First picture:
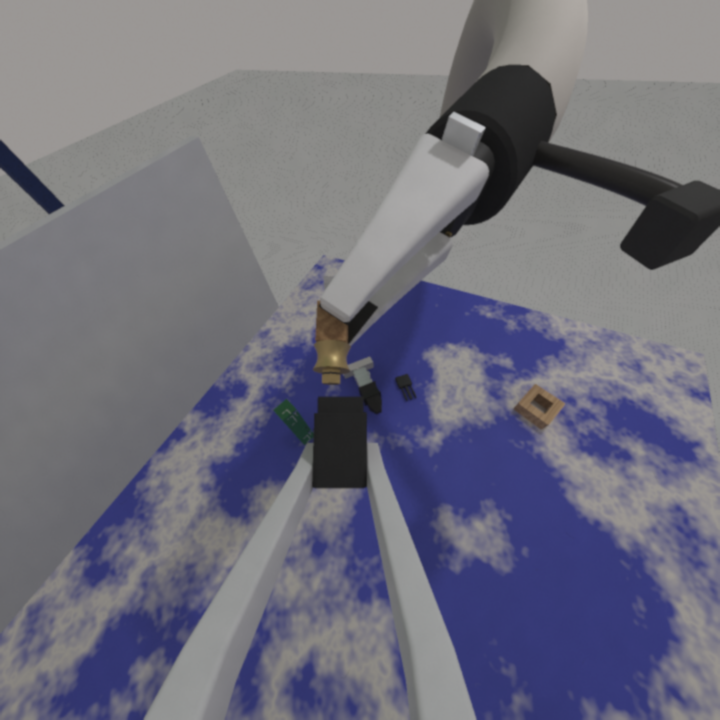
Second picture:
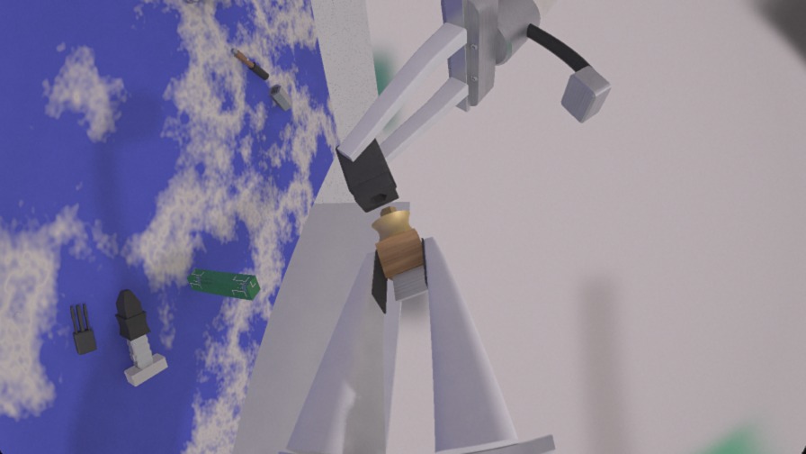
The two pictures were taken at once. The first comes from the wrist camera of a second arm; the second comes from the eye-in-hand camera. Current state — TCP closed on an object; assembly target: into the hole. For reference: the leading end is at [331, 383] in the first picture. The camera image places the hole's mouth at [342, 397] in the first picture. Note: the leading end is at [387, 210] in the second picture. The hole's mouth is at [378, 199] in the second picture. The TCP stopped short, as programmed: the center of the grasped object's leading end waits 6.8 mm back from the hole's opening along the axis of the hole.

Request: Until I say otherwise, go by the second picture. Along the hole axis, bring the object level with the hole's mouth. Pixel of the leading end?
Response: [383, 201]
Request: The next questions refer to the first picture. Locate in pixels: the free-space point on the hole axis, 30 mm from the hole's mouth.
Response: [342, 341]
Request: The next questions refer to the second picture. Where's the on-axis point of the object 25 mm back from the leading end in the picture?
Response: [400, 247]
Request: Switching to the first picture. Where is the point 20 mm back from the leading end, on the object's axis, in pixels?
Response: [332, 346]
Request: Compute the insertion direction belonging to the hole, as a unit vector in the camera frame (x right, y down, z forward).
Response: [0.00, 0.99, -0.16]
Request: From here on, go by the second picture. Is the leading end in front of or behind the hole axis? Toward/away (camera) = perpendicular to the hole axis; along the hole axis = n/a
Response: Behind
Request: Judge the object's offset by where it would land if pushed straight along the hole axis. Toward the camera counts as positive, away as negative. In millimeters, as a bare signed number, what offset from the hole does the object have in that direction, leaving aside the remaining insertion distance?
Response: -5.4
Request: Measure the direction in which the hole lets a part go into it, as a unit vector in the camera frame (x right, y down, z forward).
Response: [-0.36, -0.86, 0.36]
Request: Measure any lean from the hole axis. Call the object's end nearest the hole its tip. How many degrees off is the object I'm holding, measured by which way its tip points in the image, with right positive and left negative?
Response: 3°
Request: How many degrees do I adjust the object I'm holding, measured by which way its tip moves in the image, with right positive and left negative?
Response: -3°
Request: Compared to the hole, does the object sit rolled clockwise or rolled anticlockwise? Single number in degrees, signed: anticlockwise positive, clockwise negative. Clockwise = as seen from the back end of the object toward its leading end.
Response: 1
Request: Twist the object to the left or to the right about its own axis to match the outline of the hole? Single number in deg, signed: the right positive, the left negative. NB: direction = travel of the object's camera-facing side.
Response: 1
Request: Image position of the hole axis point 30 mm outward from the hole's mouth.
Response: [395, 243]
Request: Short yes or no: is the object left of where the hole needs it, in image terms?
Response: No
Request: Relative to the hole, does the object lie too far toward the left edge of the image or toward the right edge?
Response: It lies too far toward the right edge.
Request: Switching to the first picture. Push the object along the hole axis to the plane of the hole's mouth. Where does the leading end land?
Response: [330, 397]
